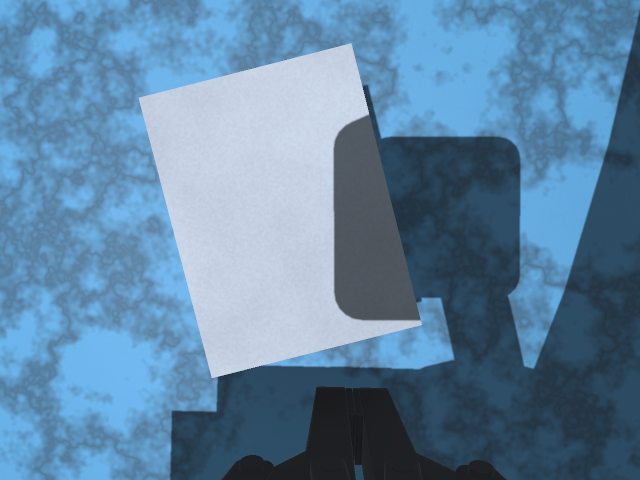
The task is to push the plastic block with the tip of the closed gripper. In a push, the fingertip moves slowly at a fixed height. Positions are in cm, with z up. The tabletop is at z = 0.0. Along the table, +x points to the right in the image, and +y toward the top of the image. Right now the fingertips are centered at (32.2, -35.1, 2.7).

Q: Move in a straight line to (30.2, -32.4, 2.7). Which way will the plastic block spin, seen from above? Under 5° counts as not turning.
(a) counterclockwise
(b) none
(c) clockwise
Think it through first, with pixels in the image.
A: The push goes from (351, 410) to (277, 314).
In the image, it goes mostly up.
The center of mass is at (287, 214).
The push's line passes left of the center of mass.
Pushing up, left of the center of mass, turns it clockwise.
Answer: c

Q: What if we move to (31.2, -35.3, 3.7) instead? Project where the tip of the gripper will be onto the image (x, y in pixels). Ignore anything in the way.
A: (312, 435)

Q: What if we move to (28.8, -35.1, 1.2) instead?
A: (235, 394)

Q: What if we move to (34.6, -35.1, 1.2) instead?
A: (425, 393)
